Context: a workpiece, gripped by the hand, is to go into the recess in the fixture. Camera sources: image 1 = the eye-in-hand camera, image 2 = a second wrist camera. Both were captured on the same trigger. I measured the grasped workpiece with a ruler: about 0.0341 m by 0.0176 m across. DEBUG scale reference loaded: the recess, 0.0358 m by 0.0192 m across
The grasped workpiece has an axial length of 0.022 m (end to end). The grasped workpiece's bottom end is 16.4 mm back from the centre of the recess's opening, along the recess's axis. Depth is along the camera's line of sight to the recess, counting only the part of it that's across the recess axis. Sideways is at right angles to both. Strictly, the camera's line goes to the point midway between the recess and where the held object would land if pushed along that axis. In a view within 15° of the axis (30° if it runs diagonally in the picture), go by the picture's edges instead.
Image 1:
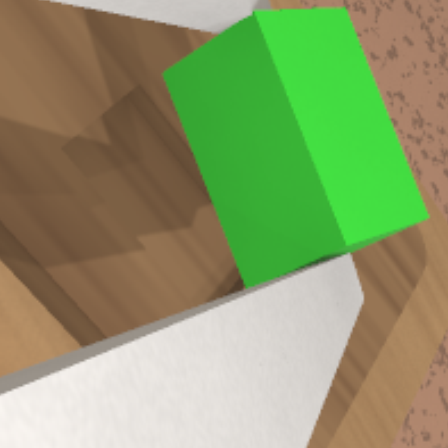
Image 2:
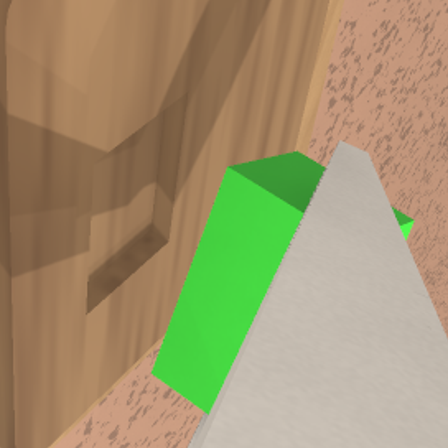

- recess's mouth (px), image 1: [176, 205]
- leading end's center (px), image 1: [251, 171]
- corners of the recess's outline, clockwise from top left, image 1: [60, 148], [139, 83], [271, 252], [213, 327]
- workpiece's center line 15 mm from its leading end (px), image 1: [315, 136]
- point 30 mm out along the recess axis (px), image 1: [319, 151]
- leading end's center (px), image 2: [225, 259]
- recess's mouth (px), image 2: [135, 206]
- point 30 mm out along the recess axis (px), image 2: [295, 315]
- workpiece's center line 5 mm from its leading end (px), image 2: [251, 276]
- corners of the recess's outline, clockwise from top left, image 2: [94, 163], [188, 91], [168, 241], [85, 315]
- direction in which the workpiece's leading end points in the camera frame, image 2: [-0.83, -0.45, 0.34]
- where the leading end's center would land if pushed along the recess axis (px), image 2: [139, 201]
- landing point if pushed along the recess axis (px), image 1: [176, 199]
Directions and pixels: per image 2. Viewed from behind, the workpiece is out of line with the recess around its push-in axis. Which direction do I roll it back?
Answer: Counterclockwise
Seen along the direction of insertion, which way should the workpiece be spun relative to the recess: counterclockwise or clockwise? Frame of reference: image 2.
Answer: It should be spun counterclockwise.
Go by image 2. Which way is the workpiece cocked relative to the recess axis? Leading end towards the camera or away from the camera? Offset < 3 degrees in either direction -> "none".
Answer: away
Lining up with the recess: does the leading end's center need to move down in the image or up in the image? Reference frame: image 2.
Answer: down
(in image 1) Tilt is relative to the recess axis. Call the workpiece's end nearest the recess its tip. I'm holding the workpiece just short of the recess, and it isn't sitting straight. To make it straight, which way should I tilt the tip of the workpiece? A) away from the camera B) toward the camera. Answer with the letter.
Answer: B
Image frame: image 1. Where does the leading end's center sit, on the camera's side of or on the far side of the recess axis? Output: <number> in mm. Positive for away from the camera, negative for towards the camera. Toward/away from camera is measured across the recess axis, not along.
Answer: 0.6
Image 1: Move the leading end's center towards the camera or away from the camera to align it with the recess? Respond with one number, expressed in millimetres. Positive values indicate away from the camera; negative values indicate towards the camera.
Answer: -0.6
